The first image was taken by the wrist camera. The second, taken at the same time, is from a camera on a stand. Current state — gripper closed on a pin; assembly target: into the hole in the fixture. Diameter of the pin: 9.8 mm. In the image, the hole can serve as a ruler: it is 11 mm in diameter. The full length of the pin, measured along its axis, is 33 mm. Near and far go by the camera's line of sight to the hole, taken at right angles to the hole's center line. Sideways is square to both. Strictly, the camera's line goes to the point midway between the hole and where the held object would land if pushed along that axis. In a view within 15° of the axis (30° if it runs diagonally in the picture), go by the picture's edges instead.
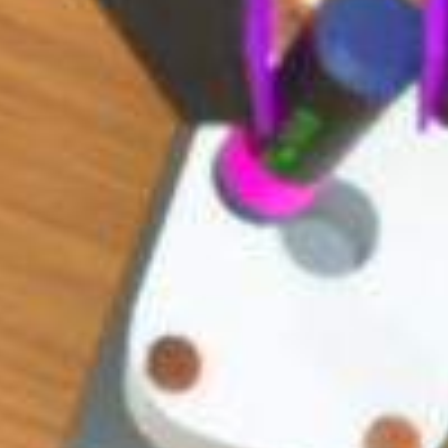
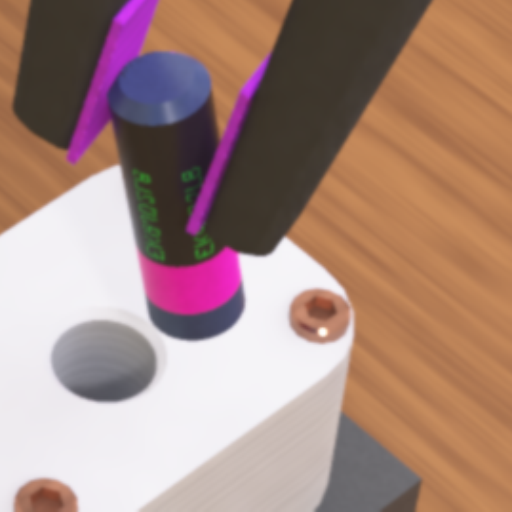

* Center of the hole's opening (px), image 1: [331, 224]
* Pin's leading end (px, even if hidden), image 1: [254, 183]
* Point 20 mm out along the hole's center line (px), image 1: [365, 162]
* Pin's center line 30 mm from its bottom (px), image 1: [365, 44]
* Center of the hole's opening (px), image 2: [104, 354]
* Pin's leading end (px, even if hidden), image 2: [198, 313]
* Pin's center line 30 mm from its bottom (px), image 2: [160, 98]
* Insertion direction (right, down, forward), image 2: [-0.02, 0.72, 0.69]
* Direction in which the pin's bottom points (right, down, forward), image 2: [0.18, 0.74, 0.65]
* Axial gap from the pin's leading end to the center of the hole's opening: 12 mm
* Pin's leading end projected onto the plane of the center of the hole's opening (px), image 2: [188, 393]
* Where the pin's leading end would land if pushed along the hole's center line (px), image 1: [241, 220]
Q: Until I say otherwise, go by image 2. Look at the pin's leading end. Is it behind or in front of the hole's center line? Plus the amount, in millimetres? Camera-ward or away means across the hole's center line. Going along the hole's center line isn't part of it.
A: In front, 4 mm
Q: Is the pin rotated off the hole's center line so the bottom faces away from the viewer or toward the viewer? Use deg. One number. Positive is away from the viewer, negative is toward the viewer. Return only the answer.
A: -0.7
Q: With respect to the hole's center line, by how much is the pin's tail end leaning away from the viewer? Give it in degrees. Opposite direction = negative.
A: +0.7
